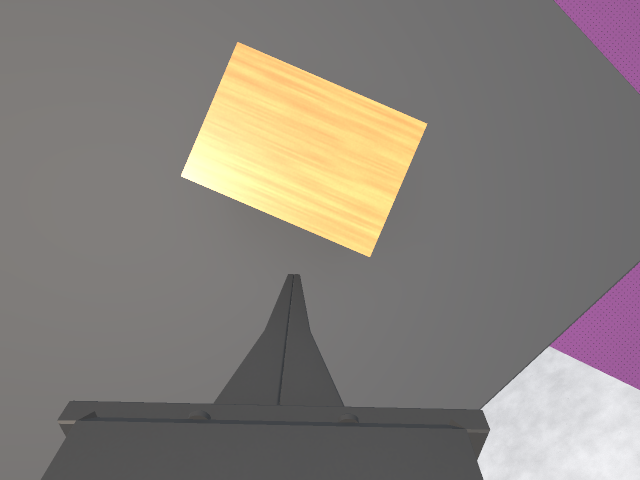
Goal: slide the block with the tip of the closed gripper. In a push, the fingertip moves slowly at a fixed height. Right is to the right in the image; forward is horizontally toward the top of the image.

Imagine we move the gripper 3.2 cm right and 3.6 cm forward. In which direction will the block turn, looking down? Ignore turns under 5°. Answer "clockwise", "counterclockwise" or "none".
counterclockwise

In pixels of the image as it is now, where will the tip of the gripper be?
(375, 189)
